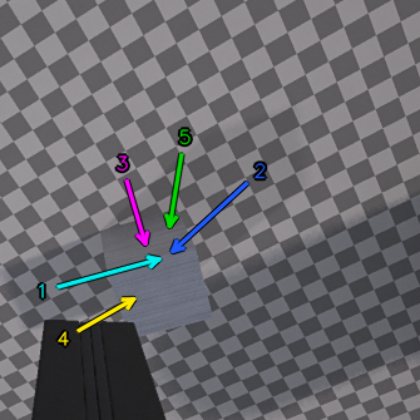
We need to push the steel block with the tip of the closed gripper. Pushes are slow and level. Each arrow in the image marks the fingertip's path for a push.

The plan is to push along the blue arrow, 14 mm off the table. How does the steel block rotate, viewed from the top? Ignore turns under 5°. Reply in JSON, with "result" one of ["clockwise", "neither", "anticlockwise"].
{"result": "anticlockwise"}
